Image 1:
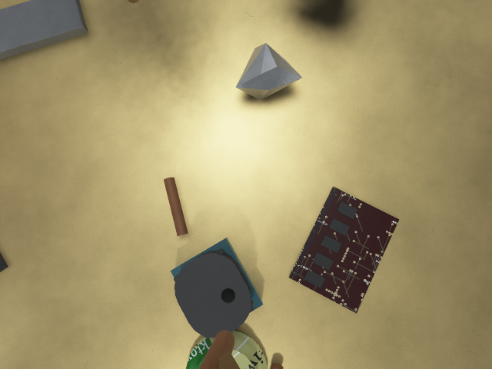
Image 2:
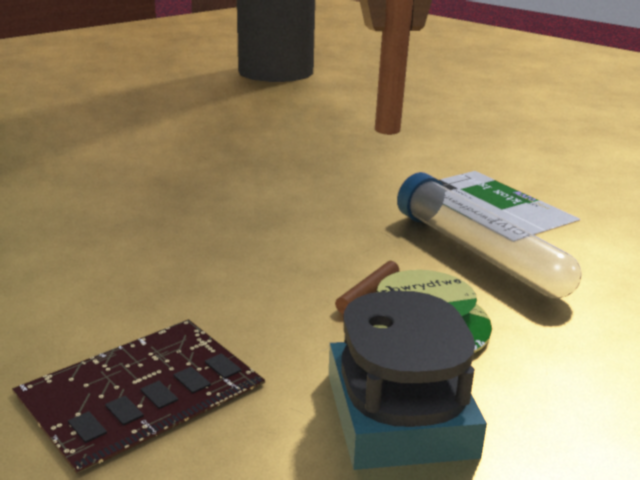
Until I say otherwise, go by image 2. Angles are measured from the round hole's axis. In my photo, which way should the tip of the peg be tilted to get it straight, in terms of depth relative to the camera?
Toward the camera
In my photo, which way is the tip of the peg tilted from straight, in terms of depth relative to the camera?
Away from the camera
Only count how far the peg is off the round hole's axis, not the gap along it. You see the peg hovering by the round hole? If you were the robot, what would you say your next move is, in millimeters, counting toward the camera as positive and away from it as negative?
+2.8 mm
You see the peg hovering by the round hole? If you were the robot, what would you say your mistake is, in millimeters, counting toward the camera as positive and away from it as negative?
-2.8 mm
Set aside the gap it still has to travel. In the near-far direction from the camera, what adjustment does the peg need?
Move it nearer the camera.
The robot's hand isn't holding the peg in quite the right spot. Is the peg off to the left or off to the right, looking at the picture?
It's off to the left.
